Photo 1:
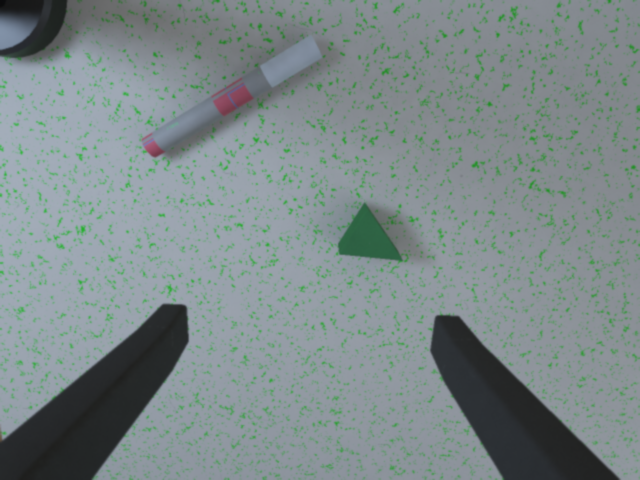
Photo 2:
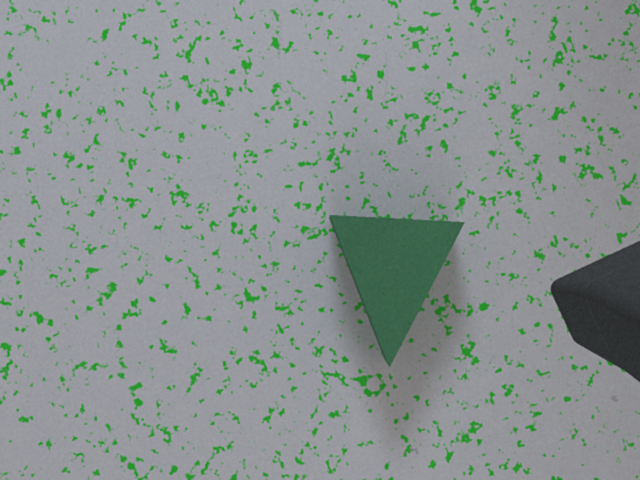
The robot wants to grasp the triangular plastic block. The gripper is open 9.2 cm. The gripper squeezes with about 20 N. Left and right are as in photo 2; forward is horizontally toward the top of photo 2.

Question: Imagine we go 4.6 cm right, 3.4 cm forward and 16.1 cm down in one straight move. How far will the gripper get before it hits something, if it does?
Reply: All the way
